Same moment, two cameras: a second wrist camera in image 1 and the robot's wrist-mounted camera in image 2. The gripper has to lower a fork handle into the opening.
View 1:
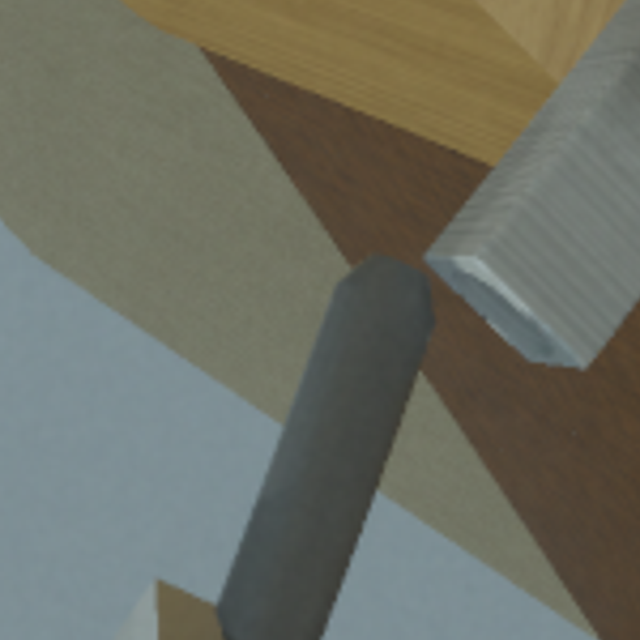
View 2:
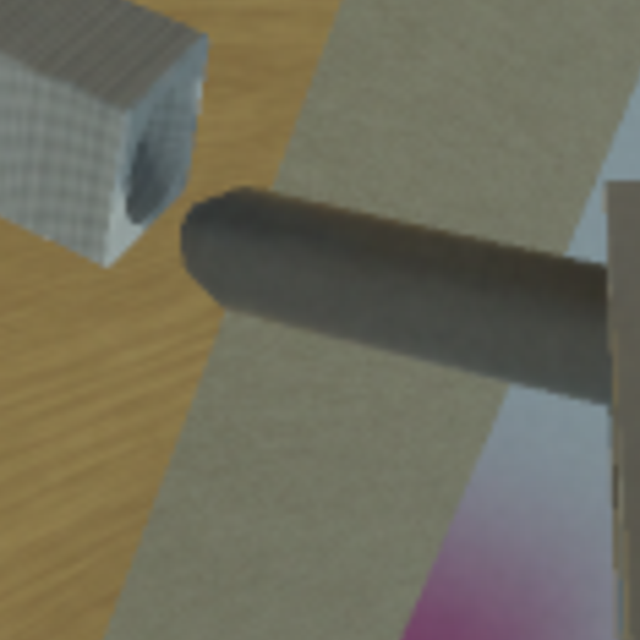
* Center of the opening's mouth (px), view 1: (502, 313)
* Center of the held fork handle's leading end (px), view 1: (398, 267)
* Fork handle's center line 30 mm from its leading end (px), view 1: (290, 564)
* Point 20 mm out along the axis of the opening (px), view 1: (371, 476)
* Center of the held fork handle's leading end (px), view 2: (198, 238)
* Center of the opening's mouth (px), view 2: (160, 152)
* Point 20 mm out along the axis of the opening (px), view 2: (390, 255)
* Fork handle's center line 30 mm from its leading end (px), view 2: (524, 317)
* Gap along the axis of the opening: 2.8 mm
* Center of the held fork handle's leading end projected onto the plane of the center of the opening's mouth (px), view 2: (168, 225)
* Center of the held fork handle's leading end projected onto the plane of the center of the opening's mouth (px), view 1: (416, 244)

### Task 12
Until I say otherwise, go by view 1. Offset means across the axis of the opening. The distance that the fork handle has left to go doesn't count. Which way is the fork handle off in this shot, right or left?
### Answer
It's off to the left.

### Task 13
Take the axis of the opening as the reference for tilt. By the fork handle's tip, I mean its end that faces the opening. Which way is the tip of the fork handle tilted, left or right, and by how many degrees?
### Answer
Left, 19 degrees

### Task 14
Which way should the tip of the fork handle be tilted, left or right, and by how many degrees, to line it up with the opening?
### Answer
Right, 19 degrees

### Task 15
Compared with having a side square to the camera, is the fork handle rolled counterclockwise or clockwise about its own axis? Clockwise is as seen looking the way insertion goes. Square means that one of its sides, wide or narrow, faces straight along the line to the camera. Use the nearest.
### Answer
Clockwise

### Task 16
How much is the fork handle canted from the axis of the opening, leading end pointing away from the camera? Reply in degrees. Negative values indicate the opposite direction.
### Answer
0

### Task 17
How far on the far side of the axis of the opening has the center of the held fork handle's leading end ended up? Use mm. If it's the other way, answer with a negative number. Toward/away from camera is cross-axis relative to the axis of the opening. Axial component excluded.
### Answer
+0.2
